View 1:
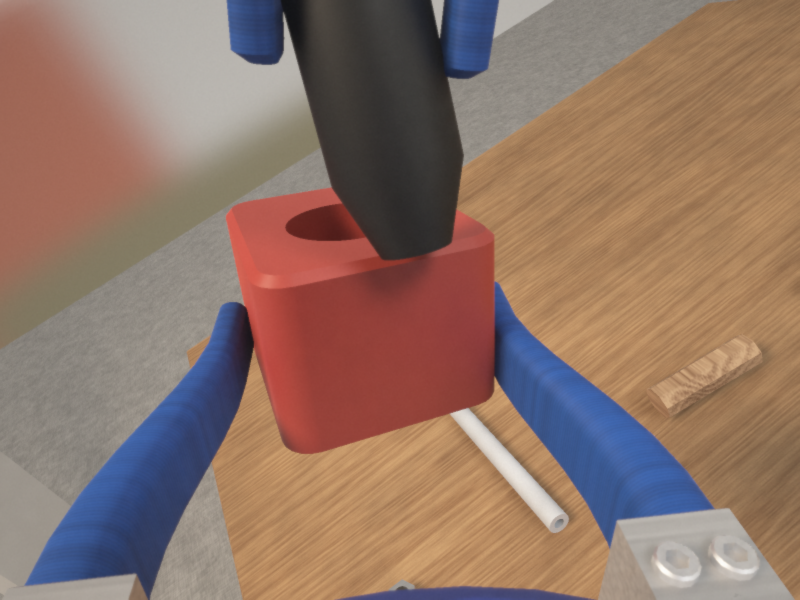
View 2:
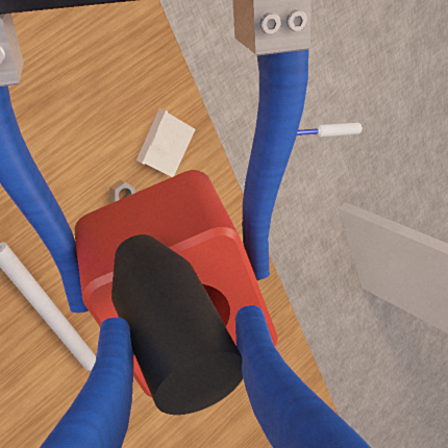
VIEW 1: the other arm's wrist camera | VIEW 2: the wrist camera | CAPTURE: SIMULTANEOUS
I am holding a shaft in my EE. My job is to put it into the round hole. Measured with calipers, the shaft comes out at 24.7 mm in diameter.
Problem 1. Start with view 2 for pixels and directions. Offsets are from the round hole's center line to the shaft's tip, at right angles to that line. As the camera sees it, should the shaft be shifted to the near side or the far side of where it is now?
the far side
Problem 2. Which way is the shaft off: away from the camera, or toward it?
toward
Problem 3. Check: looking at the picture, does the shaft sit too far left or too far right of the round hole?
Too far left
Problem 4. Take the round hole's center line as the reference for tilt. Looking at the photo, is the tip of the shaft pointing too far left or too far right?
It's pointing too far left.
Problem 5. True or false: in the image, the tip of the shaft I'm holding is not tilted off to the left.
False
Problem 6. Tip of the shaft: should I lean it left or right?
Right.
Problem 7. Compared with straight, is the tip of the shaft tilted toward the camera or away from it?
The tip is tilted 12° toward the camera.
